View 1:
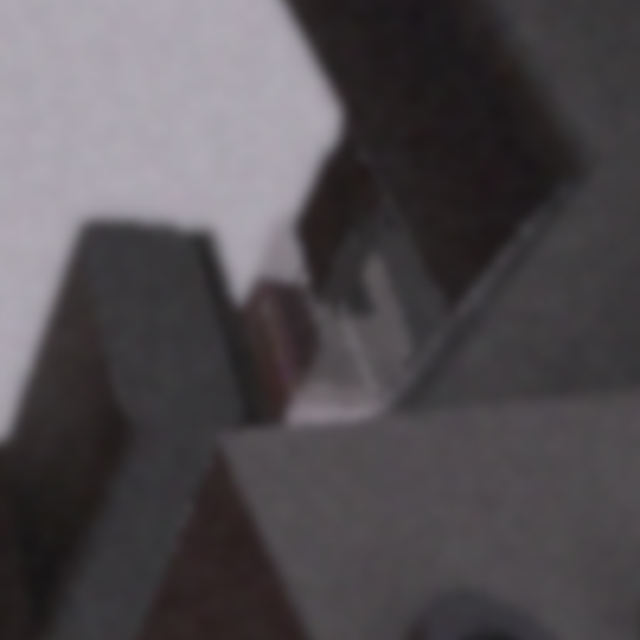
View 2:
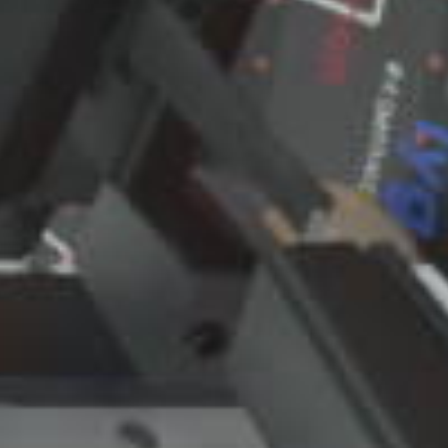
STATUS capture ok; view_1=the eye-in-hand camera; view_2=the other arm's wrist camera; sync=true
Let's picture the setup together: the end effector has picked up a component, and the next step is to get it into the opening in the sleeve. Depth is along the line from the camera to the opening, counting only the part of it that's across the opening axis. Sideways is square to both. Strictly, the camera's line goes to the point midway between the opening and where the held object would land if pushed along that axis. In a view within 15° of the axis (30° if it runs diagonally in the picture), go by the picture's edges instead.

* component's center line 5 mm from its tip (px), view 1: (343, 219)
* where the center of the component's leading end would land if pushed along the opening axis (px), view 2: (365, 275)
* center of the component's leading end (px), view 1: (320, 268)
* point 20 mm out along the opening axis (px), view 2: (199, 96)
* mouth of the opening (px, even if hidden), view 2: (329, 246)
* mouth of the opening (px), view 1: (343, 277)
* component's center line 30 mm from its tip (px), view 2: (147, 30)
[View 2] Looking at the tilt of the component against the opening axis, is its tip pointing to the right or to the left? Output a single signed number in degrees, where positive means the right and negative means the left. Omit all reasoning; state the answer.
0
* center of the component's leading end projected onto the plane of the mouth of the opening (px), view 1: (293, 330)
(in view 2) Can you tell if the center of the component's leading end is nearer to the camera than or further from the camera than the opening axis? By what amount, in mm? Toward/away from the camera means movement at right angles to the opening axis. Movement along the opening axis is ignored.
further, 5.8 mm
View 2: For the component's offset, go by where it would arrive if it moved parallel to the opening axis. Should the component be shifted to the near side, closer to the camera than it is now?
Yes
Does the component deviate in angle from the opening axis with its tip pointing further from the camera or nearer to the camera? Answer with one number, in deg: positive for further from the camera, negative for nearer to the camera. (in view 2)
-1
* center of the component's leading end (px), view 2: (319, 222)
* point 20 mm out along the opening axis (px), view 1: (436, 73)
